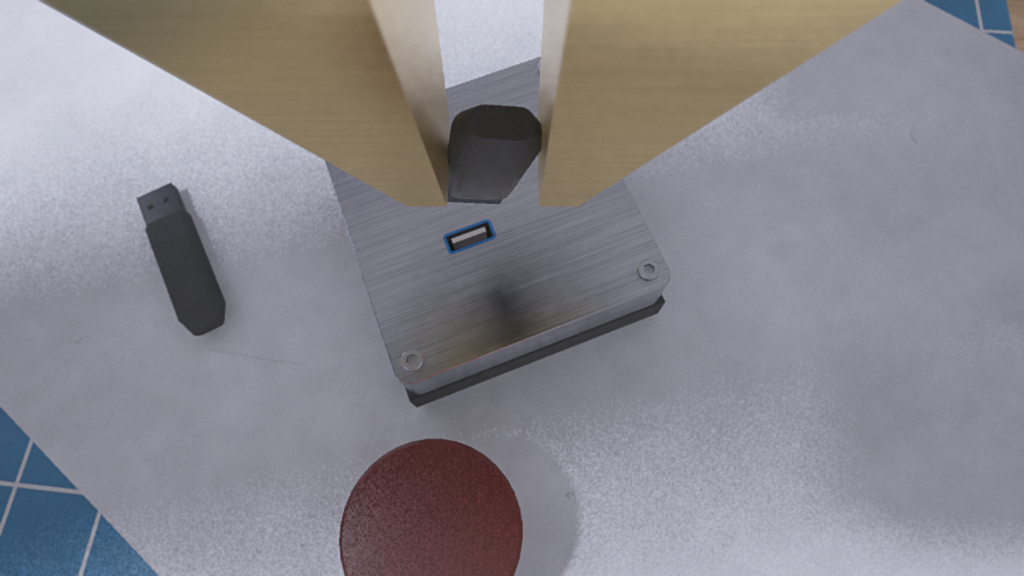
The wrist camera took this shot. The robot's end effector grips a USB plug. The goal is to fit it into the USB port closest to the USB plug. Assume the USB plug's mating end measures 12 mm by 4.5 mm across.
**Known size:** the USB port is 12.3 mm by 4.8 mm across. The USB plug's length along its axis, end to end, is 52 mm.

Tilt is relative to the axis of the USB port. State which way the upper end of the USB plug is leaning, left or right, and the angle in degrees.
Right, 5.9 degrees
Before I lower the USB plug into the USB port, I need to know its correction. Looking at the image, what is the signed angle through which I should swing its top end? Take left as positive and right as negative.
5.9°
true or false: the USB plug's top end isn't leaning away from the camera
true
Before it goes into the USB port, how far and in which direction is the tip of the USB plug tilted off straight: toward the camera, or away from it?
18.3° away from the camera
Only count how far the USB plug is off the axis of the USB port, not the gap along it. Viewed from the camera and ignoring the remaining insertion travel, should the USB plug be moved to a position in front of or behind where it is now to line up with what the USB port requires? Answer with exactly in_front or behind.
behind
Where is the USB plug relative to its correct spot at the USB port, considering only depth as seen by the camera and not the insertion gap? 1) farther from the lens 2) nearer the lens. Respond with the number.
2
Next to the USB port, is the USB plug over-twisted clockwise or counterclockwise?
clockwise
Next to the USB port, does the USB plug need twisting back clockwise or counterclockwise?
counterclockwise
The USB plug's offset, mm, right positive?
3.1 mm
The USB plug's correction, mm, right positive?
-3.1 mm
